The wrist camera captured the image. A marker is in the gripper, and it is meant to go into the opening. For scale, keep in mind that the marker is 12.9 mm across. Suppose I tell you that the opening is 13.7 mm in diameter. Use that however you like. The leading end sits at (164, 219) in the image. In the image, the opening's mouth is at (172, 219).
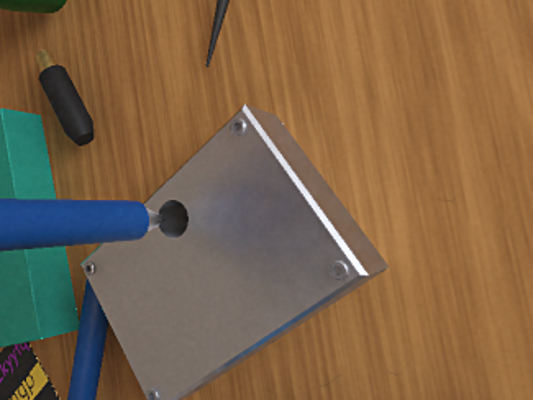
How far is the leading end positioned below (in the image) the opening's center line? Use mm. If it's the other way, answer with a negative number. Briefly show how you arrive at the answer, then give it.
Leading end at (164, 219), opening at (172, 219)
Gap along the axis ≈ 4.9 mm
Pushed straight in, it lands at (173, 219)
Its miss has a component of 0.1 px down in the image
Scale that way ≈ 2.8 px/mm
Offset = 0.1 / 2.8 = 0.0 mm
Final answer: 0.0
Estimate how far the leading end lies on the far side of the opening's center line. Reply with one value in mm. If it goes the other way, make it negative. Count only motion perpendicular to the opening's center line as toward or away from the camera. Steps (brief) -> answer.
Leading end at (164, 219), opening at (172, 219)
Gap along the axis ≈ 4.9 mm
Pushed straight in, it lands at (173, 219)
Its miss has a component of 0.5 px towards the camera
Scale that way ≈ 2.25 px/mm
Offset = 0.5 / 2.25 = 0.2 mm
Final answer: -0.2
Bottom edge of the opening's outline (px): (173, 238)
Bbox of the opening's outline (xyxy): [157, 200, 188, 238]
